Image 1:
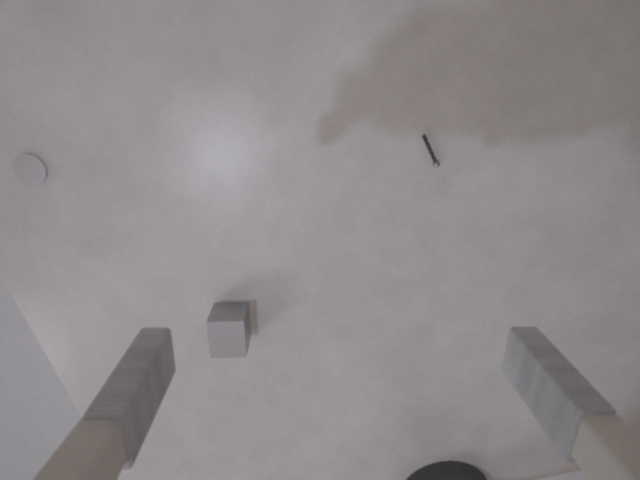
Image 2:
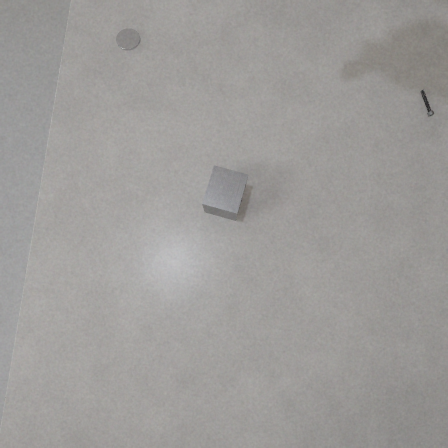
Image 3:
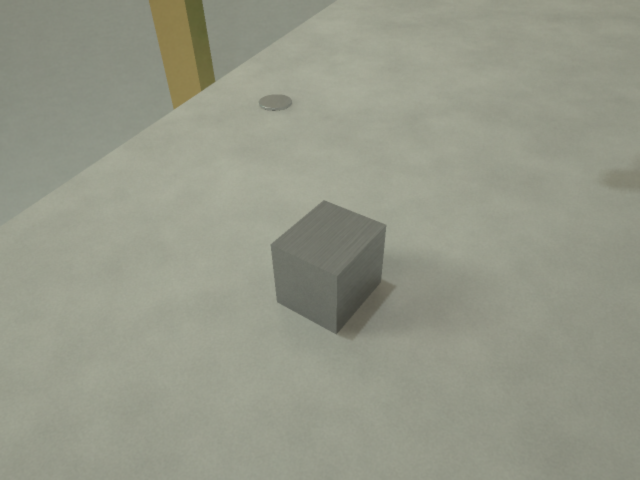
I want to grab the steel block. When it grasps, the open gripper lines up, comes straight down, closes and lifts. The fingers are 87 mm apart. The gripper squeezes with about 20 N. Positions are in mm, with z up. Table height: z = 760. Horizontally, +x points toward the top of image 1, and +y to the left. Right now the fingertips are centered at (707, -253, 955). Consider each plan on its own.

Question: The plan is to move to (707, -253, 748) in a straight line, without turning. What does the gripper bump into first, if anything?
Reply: The table

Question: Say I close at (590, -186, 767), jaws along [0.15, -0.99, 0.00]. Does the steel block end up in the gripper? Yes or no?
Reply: Yes

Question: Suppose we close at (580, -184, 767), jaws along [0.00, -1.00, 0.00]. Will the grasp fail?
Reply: No

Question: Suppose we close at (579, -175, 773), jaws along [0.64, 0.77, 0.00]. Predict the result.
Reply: It slips out as the fingers close.

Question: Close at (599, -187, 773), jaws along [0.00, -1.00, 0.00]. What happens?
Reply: It's held firmly, and lifts cleanly.

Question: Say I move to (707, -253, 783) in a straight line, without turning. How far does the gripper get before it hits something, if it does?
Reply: All the way

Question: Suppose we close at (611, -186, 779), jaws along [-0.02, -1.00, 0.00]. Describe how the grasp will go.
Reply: It's held firmly, and lifts cleanly.

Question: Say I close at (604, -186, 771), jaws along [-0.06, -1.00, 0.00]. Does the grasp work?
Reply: Yes.

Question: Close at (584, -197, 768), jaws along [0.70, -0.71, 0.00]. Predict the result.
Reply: A finger catches its edge, and pushes it aside.

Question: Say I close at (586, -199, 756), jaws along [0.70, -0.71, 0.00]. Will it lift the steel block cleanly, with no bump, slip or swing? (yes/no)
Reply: no

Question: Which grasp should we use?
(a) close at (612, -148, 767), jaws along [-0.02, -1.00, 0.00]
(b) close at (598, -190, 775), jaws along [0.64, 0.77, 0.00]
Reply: (b)
